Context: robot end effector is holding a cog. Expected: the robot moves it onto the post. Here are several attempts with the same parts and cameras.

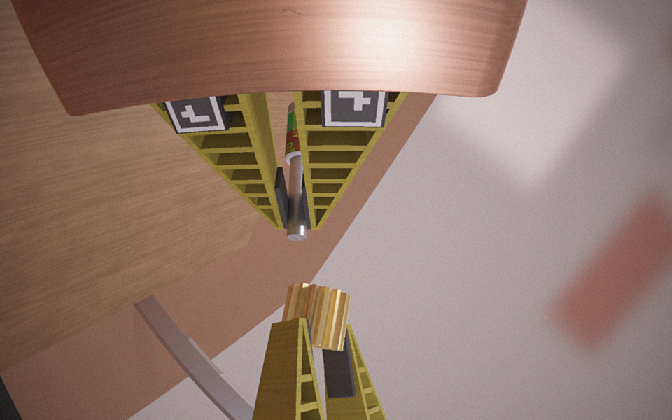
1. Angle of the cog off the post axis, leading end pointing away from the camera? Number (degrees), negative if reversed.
1
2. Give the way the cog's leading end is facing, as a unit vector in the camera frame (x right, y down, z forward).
[0.15, -0.88, 0.45]

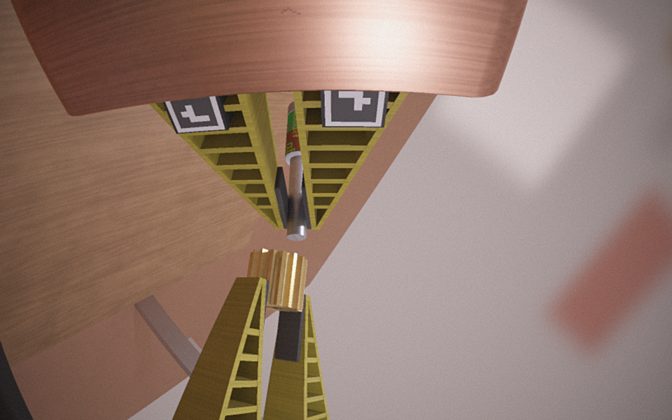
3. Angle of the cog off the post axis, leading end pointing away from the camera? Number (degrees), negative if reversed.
-2
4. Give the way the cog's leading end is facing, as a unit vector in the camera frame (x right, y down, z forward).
[0.07, -0.91, 0.41]

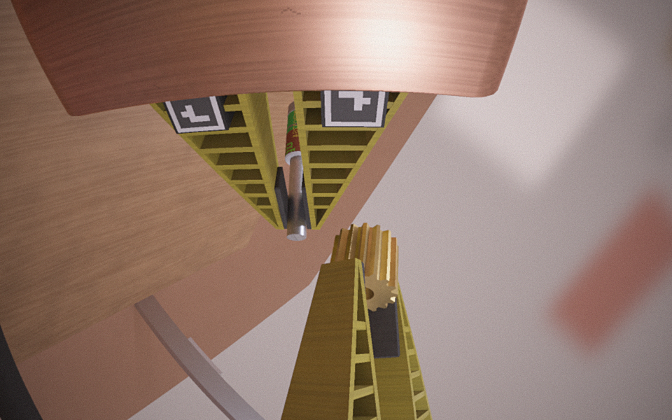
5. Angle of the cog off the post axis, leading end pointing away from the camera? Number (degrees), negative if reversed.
22
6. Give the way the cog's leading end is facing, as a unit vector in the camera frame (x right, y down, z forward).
[0.14, -0.68, 0.72]

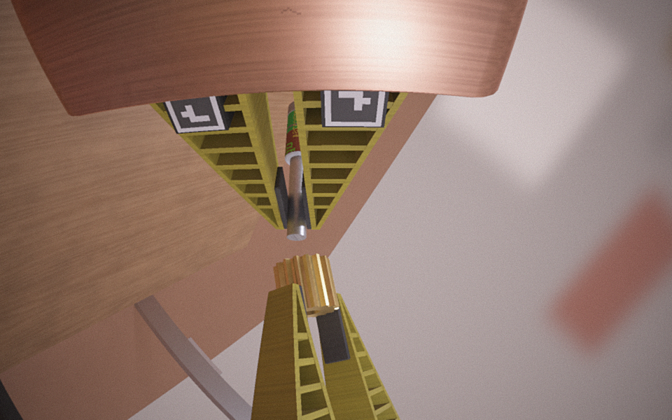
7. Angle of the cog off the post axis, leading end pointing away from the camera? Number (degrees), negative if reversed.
4
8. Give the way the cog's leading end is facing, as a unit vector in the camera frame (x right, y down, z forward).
[-0.20, -0.86, 0.46]
